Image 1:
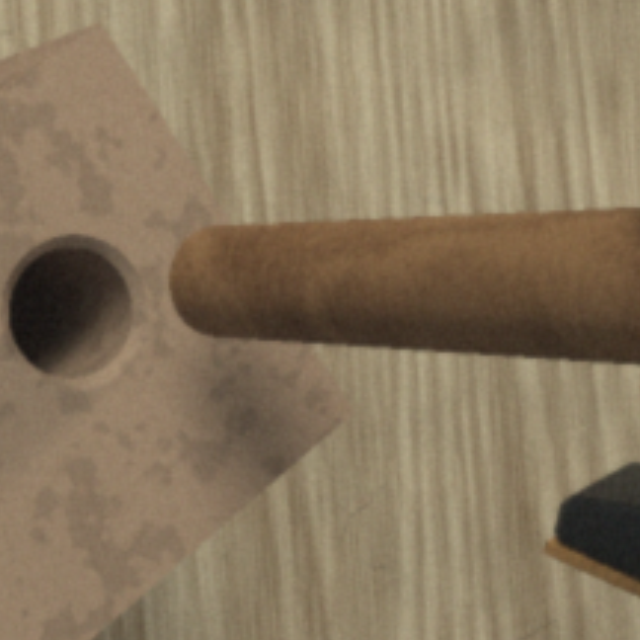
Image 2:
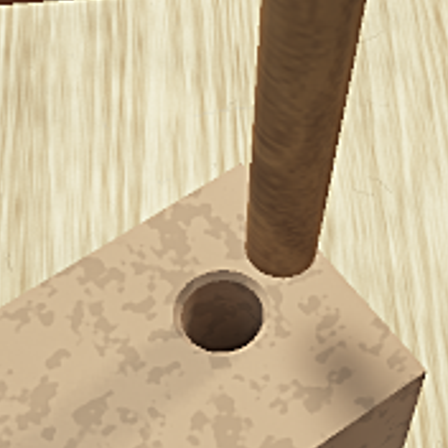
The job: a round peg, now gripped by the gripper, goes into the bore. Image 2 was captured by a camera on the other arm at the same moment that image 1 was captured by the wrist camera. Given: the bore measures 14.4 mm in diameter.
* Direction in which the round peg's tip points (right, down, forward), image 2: [-0.07, 0.36, 0.93]
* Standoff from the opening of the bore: 13.2 mm
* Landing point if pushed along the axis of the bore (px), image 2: [281, 294]
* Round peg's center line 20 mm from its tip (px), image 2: [291, 166]
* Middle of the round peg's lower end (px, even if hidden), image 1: [214, 281]
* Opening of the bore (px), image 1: [75, 313]
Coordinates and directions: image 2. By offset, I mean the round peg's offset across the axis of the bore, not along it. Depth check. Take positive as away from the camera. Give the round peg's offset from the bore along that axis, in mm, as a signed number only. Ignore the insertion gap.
+2.5
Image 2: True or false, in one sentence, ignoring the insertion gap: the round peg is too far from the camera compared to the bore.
True, it is too far from the camera.
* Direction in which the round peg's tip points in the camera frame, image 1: [-0.47, 0.01, 0.88]
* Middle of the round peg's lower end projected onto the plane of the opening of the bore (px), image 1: [163, 281]
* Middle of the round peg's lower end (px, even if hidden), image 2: [280, 249]
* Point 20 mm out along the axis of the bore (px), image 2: [211, 243]
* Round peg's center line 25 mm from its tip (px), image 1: [352, 282]
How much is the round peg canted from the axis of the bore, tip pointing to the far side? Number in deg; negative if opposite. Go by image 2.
0.8
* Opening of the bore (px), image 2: [221, 312]
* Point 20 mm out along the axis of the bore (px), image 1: [146, 316]
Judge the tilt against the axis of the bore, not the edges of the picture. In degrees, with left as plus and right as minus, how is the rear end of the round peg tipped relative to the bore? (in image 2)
-5.3°
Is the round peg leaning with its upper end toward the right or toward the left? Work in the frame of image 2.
Its upper end is leaning toward the right.
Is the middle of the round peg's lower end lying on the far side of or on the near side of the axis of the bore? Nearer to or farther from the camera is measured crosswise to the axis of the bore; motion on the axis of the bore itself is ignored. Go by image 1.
Far side
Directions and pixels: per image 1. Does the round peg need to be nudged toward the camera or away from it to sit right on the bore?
Toward it
